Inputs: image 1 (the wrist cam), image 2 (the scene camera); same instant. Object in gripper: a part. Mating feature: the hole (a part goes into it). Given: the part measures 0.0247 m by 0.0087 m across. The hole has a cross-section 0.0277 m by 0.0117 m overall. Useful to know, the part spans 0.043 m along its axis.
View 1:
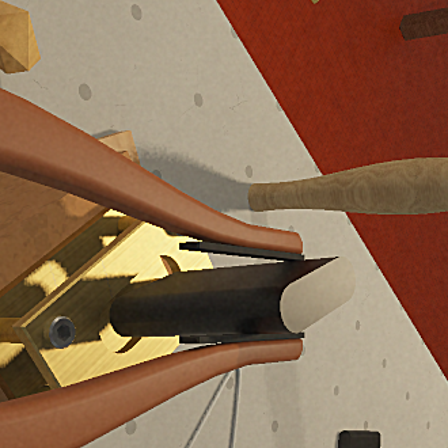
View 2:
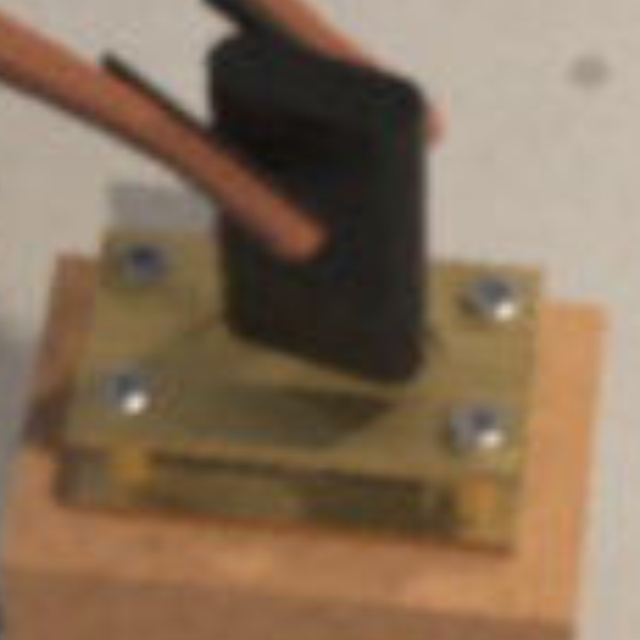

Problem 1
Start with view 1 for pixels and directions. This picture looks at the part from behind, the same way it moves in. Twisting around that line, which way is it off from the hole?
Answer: Clockwise.

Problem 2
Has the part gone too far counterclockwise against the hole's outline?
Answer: No

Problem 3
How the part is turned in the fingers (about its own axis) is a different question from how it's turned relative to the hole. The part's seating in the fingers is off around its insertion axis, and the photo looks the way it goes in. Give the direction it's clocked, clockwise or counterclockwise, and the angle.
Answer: counterclockwise, 20°

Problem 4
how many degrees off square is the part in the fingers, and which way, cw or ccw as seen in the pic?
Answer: 20° ccw

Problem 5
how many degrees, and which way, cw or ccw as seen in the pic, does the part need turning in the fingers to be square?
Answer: 20° cw

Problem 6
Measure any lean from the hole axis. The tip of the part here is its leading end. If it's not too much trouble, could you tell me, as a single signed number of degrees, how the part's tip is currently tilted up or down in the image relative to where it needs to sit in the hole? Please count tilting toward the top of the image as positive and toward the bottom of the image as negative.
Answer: -3°

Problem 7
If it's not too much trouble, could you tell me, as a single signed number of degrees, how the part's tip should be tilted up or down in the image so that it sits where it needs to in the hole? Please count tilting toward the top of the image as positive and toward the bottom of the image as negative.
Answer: +3°

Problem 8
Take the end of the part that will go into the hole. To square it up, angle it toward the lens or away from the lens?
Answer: Toward the lens

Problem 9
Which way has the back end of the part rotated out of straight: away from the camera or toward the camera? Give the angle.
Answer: Toward the camera, 4°
